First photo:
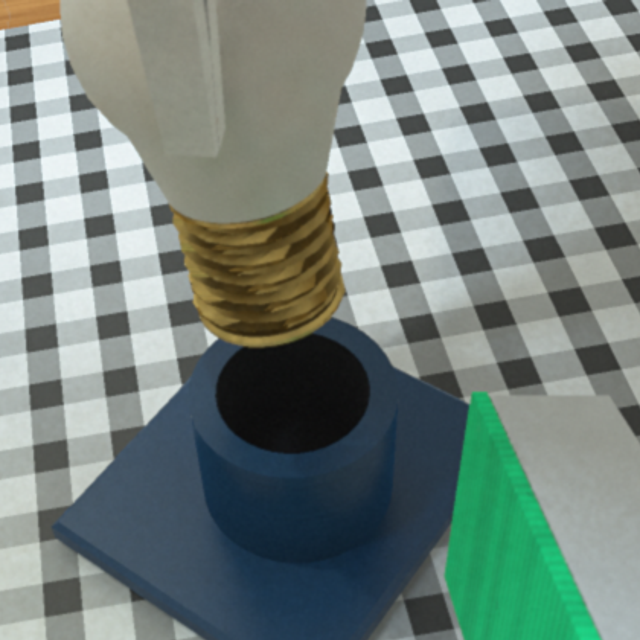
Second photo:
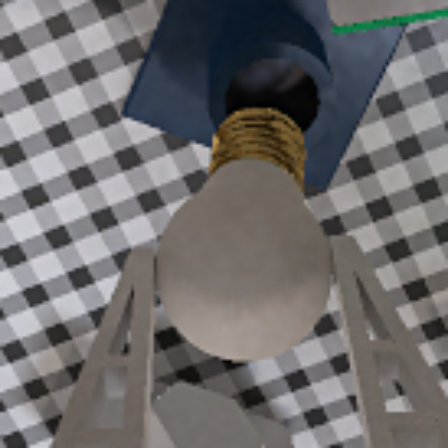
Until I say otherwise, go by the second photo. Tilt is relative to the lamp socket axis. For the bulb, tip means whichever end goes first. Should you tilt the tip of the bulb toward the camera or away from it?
away
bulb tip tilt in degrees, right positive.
8
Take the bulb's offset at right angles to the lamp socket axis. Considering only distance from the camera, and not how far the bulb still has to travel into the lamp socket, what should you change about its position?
Move it closer to the camera
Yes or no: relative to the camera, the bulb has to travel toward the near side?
Yes
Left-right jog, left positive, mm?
-3.2 mm
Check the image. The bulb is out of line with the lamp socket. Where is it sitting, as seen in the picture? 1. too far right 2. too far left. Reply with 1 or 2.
2
